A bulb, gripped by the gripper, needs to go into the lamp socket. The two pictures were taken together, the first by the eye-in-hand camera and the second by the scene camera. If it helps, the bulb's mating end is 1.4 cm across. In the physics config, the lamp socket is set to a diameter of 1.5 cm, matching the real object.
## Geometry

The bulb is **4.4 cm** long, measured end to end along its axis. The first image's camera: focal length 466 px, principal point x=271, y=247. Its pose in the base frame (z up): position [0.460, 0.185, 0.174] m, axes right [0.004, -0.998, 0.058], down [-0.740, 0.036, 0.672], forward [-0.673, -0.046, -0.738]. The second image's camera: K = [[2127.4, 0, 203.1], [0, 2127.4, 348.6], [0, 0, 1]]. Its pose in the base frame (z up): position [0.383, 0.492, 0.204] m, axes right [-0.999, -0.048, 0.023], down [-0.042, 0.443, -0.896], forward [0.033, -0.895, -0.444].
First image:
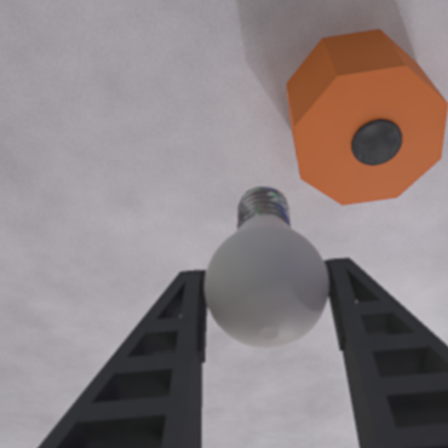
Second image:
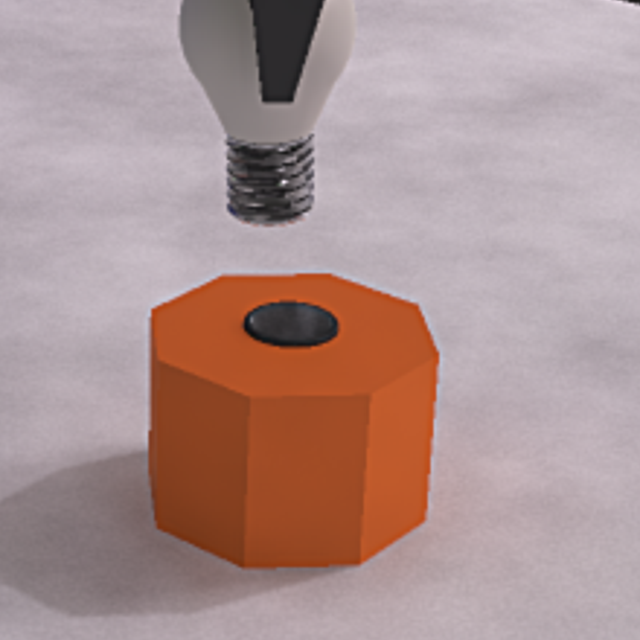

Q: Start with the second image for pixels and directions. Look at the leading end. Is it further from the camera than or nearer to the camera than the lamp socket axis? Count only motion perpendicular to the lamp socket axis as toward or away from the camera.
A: Nearer

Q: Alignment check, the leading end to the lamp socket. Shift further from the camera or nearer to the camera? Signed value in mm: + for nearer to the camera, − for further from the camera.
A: -40.5

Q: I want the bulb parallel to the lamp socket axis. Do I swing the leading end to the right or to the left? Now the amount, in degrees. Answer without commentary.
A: Left, 3 degrees

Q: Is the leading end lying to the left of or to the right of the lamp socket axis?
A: Left

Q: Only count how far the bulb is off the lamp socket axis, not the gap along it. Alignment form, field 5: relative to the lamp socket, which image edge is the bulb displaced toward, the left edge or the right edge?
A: Left edge

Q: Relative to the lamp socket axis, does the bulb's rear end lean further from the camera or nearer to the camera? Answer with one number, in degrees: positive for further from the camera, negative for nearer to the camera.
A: -1
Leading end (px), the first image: x=263, y=206
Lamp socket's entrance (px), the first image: x=377, y=144
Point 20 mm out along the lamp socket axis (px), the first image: x=392, y=177
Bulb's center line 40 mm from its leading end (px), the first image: x=268, y=318
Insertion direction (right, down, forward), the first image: [-0.06, -0.67, 0.74]
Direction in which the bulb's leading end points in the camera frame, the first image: [-0.04, -0.63, 0.77]
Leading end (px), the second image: x=270, y=209
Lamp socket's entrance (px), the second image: x=291, y=320
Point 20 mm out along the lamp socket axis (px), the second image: x=296, y=219
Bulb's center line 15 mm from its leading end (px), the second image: x=269, y=120
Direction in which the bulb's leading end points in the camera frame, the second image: [0.03, 0.89, 0.46]
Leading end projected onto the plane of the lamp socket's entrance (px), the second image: x=262, y=425
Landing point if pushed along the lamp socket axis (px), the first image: x=257, y=135

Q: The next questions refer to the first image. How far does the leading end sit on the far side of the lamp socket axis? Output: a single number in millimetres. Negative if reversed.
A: -16.2

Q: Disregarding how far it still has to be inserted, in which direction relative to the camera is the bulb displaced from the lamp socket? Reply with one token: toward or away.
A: toward

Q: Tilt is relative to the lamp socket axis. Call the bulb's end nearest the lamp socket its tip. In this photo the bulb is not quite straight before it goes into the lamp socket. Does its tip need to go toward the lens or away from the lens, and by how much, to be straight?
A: Toward the lens, 3°

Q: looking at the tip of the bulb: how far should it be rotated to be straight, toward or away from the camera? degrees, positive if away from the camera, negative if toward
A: -3°
